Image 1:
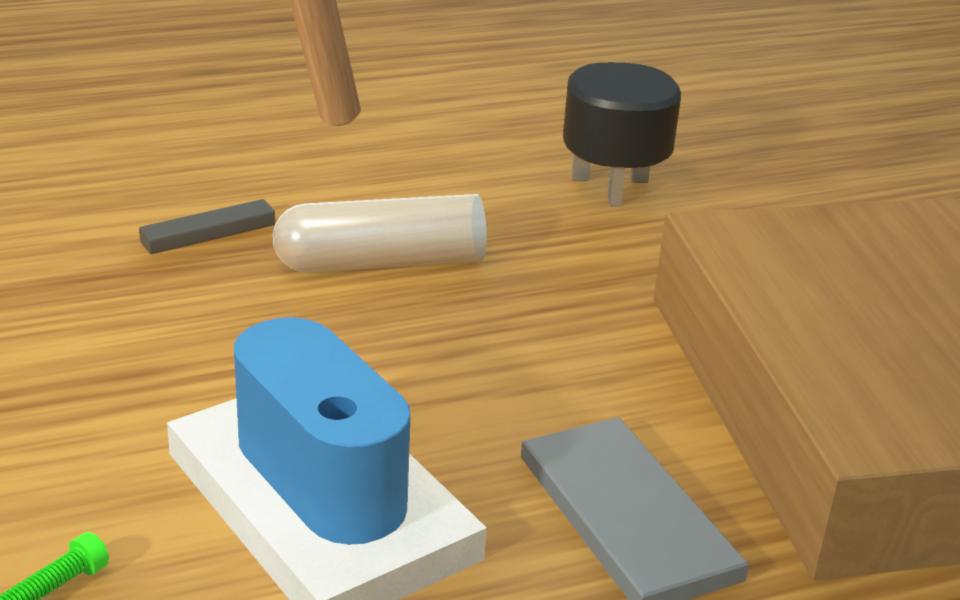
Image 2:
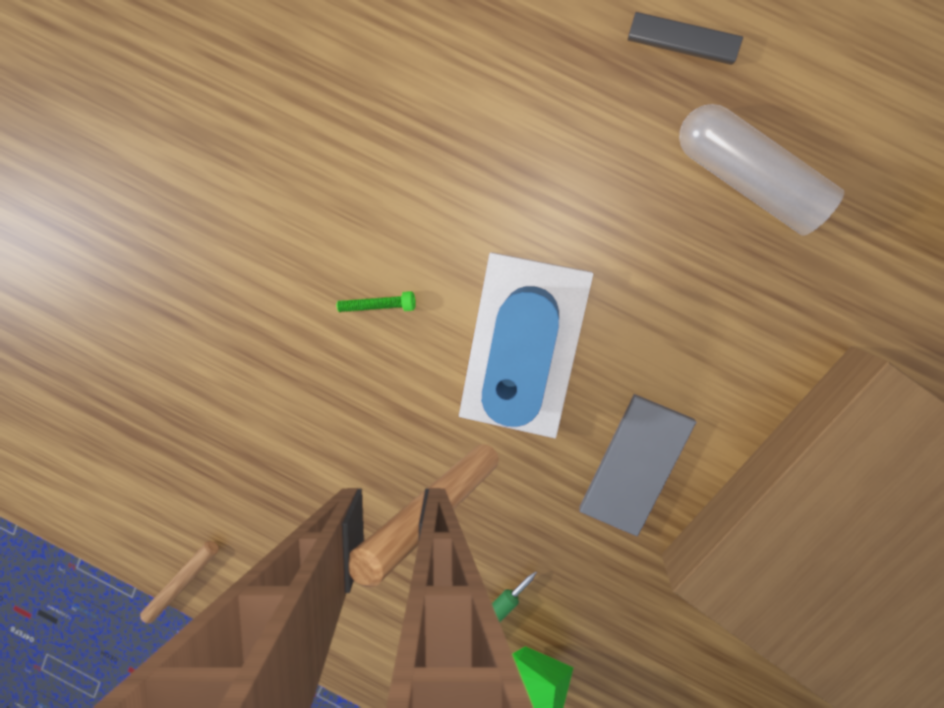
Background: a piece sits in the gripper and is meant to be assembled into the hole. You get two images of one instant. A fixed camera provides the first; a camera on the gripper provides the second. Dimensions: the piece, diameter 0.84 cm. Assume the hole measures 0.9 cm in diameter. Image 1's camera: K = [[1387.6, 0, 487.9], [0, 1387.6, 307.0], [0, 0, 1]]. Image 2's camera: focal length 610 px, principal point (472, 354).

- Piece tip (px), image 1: (341, 116)
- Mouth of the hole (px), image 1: (337, 408)
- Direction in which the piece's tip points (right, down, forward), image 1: [0.12, 0.70, 0.70]
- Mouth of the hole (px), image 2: (506, 389)
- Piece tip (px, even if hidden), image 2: (487, 456)
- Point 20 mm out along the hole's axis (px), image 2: (501, 403)
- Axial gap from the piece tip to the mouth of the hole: 73.3 mm
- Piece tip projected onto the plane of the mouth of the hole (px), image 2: (507, 391)
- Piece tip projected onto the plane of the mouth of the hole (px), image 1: (341, 408)
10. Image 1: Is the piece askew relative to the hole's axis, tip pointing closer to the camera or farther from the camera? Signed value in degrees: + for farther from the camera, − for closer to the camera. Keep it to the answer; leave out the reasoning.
12
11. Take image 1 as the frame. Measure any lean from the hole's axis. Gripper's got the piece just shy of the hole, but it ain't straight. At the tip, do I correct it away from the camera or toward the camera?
Toward
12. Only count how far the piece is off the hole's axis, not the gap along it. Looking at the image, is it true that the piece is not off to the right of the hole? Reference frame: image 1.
No
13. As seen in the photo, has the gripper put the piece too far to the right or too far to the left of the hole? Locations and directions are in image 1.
It has put it too far to the right.
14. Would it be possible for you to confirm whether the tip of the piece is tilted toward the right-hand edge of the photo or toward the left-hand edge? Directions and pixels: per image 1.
It is tilted toward the right-hand edge.
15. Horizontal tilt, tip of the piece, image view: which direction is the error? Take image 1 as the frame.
Right
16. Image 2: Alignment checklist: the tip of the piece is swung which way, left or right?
right
